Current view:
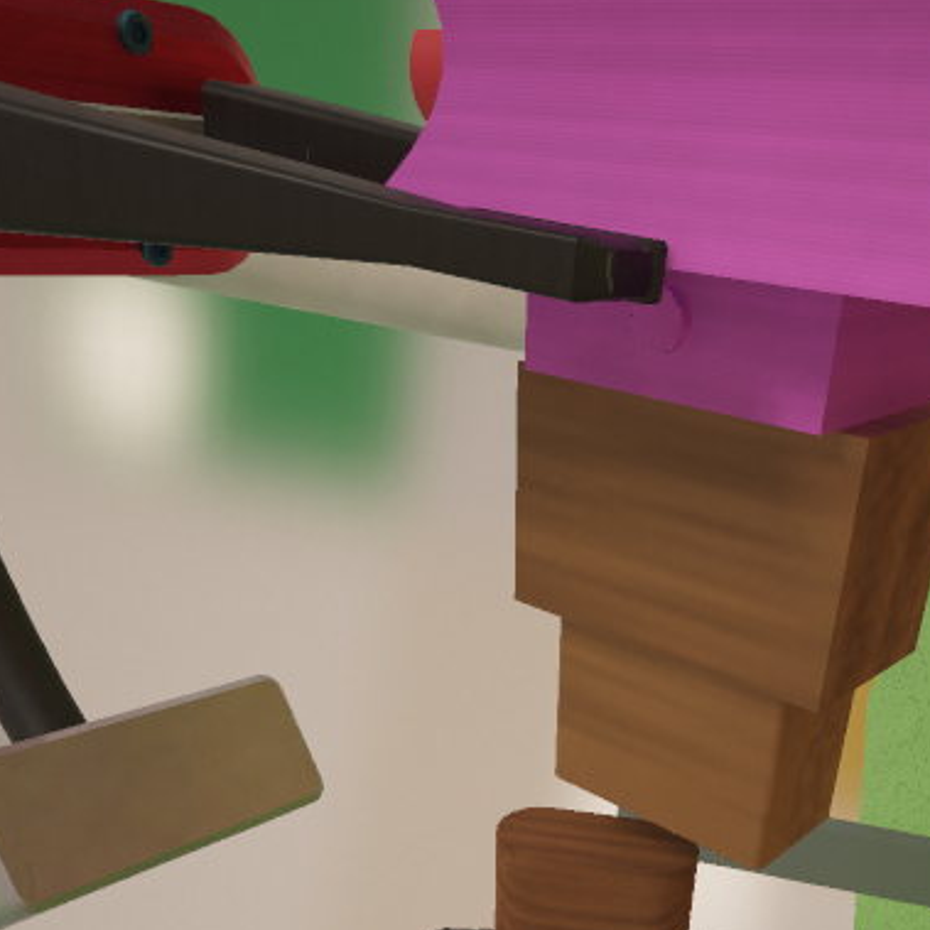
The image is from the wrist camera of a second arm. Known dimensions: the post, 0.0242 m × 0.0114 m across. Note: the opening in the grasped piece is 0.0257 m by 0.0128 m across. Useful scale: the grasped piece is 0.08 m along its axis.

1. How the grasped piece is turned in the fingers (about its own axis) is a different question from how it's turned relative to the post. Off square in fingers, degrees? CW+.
+2°
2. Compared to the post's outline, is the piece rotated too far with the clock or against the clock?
with
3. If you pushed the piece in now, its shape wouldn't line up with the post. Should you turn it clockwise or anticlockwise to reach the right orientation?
Turn it anticlockwise.
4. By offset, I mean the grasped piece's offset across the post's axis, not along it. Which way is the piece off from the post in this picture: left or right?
right
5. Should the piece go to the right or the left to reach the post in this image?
The left
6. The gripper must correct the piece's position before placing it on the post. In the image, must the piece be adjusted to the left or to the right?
To the left
